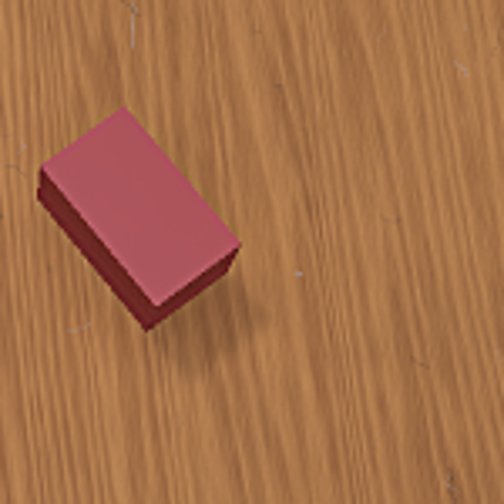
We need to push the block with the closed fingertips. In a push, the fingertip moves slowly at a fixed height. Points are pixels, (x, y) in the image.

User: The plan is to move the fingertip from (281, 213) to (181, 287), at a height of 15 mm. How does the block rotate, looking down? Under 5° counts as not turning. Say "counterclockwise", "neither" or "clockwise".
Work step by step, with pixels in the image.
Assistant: In the image, it goes mostly left.
The center of mass is at (135, 220). Projected to the push's height, it's at (137, 215).
The push's line passes below the center of mass.
Pushing left, below the center of mass, turns it clockwise.
Answer: clockwise
